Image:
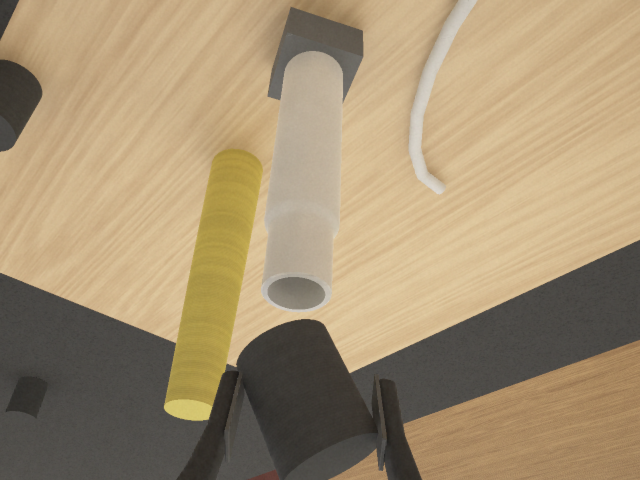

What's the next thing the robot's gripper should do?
Swing the held cap's rear end 26° left, pivoting on its leading end. Move the held cap 2.2 mm right and 0.6 mm toward the camera. Then push it straight on.
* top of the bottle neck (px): [296, 293]
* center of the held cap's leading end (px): [282, 348]
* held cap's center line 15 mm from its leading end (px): [308, 406]
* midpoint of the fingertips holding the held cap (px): [308, 384]
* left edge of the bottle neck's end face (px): [260, 291]
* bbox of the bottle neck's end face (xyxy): [261, 273, 331, 312]
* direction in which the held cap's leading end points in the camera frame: [-0.41, -0.72, 0.56]
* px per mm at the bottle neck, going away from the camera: 2.3
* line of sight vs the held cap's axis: 64°
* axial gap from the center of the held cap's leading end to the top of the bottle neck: 14.7 mm
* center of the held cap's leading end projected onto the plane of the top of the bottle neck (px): [287, 294]
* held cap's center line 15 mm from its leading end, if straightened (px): [276, 411]
